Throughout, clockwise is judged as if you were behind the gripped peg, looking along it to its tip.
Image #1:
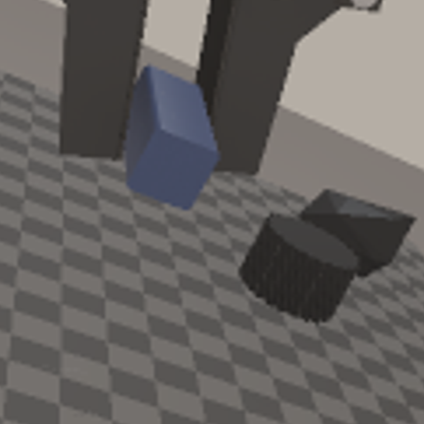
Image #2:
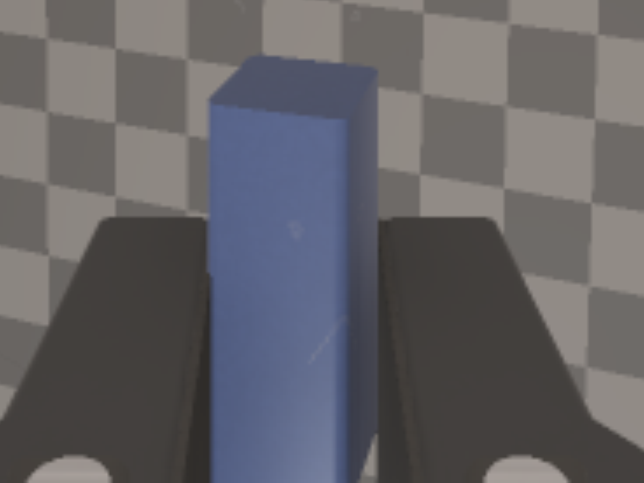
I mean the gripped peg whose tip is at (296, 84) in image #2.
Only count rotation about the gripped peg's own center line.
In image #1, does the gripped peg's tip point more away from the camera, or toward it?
toward
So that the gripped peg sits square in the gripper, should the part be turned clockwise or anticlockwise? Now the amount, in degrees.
17° clockwise
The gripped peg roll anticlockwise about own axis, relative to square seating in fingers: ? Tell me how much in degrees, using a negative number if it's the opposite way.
17
